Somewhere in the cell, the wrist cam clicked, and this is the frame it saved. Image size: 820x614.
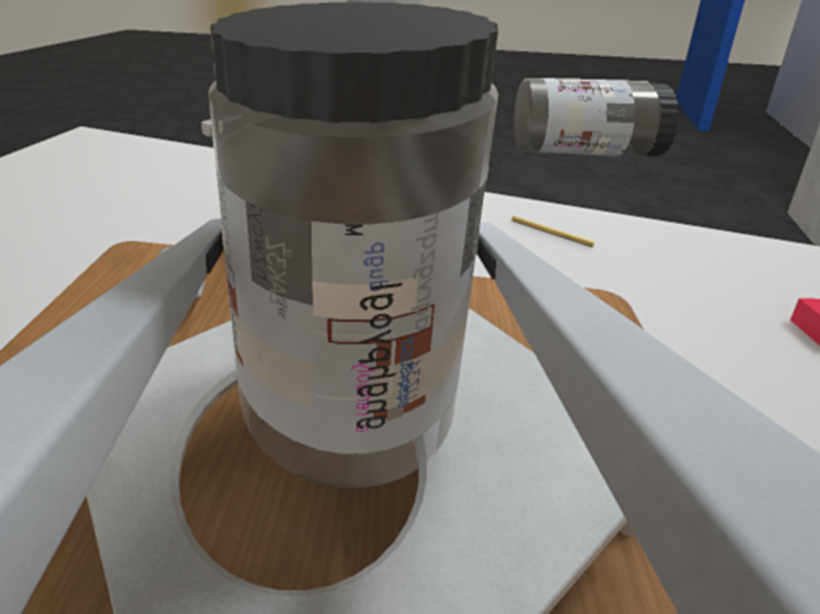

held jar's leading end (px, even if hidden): [345, 384]
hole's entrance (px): [299, 445]
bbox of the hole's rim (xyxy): [177, 355, 418, 585]
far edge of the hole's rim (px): [301, 355]
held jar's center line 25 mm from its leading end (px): [346, 319]
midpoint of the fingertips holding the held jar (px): [348, 226]
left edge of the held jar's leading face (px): [247, 385]
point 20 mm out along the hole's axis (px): [296, 393]
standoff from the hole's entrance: 12.9 mm
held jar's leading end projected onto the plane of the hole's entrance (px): [345, 415]
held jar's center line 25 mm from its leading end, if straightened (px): [346, 317]
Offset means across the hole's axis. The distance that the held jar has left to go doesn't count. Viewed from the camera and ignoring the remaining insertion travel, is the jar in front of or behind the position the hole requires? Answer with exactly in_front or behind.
behind
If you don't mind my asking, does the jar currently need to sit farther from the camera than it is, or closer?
closer
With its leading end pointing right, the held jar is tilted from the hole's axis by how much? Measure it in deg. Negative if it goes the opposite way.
0
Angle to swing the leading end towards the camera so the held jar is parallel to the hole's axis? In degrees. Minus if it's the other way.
2
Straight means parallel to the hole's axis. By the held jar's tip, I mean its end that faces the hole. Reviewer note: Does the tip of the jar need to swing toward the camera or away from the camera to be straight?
The tip needs to swing 2° toward the camera.
